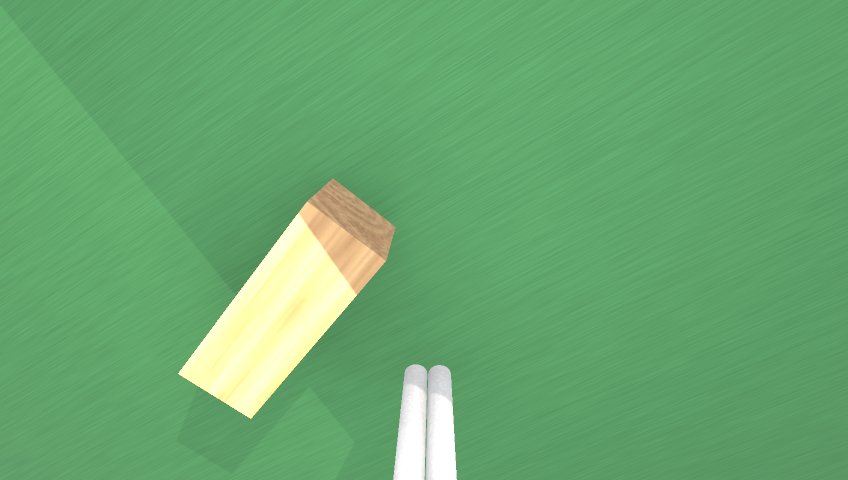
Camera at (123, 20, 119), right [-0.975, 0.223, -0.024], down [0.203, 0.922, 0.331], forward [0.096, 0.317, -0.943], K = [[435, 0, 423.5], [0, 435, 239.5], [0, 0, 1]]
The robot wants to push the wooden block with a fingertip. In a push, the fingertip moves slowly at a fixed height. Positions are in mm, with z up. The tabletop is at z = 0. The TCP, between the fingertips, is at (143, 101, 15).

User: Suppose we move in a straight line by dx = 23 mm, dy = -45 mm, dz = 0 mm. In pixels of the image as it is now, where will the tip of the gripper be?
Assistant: (303, 268)

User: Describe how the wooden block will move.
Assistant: It slides, and turns counterclockwise by about 40° (seen from above).

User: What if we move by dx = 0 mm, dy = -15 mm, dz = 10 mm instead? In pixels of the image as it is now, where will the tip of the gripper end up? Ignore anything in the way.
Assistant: (413, 372)

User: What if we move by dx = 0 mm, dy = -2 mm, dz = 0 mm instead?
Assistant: (425, 388)
